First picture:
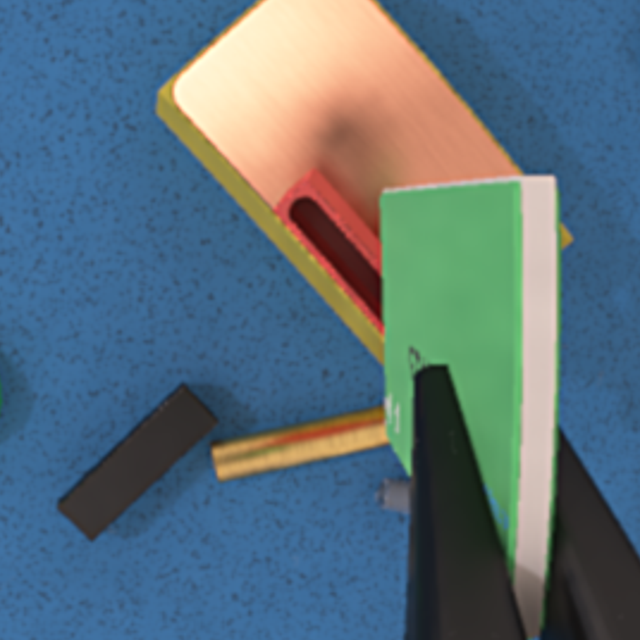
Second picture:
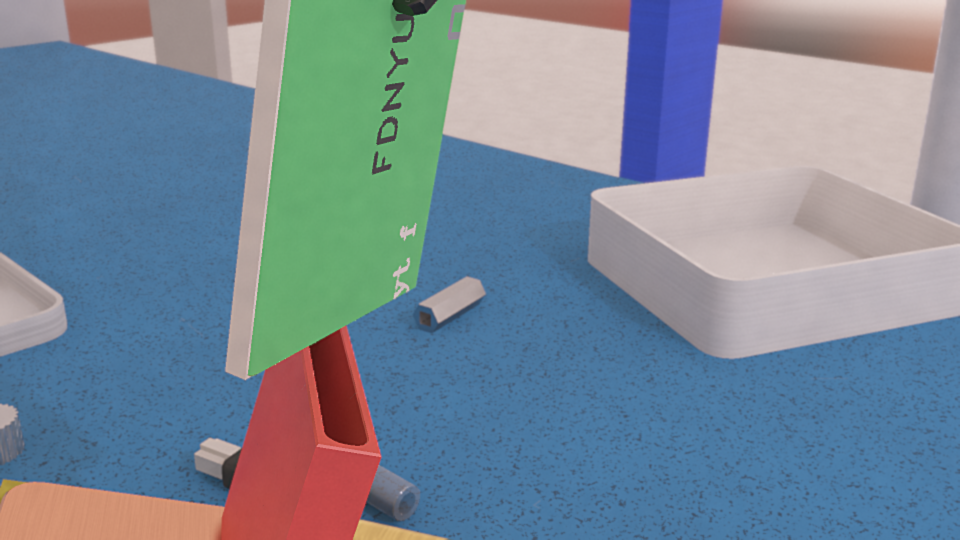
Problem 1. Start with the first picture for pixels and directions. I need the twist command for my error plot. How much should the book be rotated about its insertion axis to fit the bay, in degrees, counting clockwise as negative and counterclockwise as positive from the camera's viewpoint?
39°
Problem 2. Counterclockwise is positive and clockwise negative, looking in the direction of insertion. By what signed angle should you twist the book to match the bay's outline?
+39°
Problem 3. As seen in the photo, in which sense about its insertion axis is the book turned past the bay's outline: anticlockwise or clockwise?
clockwise
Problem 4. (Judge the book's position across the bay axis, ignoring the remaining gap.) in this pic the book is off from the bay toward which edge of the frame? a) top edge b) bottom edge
b
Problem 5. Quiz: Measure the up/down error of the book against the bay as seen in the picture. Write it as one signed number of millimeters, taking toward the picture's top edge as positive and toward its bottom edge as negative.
-4.2 mm
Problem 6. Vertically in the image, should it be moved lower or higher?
Higher
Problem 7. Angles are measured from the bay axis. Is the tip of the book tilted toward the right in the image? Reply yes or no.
no
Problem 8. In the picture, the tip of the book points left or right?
left
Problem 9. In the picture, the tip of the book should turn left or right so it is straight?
right
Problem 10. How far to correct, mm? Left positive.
3.9 mm
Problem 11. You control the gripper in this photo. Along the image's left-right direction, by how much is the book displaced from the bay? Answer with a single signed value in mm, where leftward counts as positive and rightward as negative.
-3.9 mm
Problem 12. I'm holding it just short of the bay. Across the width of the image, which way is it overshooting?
To the right.
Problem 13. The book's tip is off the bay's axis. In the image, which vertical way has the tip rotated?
Down
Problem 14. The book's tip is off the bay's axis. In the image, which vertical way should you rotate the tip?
Up
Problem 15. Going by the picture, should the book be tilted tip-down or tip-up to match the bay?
tip-up
